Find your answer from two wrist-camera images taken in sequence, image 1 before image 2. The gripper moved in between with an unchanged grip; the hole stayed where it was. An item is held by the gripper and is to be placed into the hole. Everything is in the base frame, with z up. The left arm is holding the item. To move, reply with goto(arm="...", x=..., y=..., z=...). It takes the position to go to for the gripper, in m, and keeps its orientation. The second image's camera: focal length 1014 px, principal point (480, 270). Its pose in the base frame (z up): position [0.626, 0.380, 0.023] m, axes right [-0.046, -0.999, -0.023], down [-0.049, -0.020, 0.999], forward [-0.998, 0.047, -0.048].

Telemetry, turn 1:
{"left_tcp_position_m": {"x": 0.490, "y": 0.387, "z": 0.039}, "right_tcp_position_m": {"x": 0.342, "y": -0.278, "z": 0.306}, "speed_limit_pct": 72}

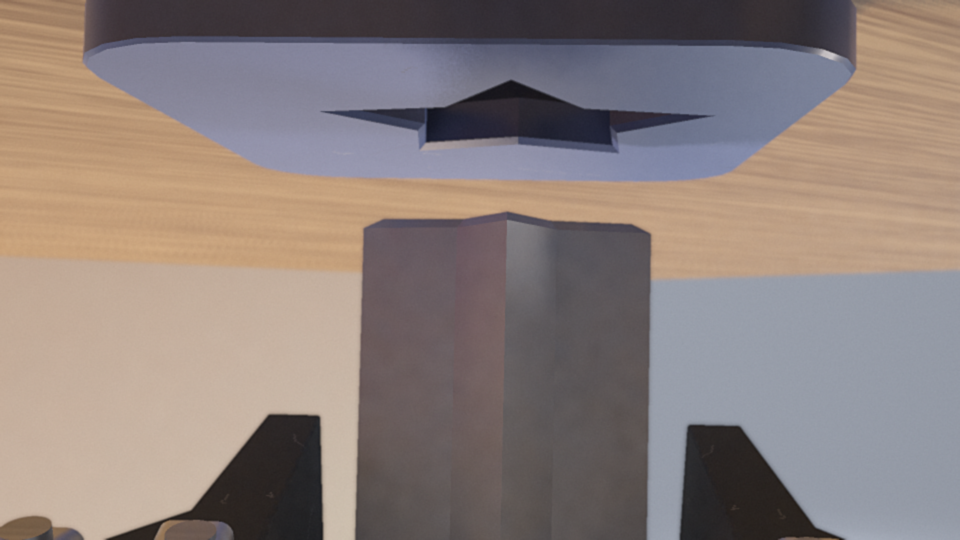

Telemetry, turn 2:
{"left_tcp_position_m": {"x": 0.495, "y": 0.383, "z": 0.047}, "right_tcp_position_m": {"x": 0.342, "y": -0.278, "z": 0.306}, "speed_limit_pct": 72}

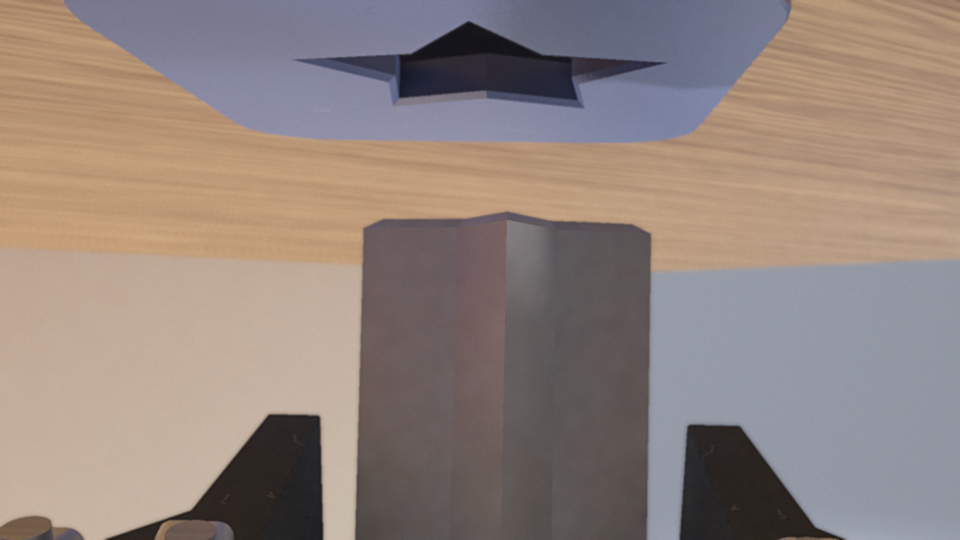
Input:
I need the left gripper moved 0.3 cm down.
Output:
goto(arm="left", x=0.495, y=0.383, z=0.044)
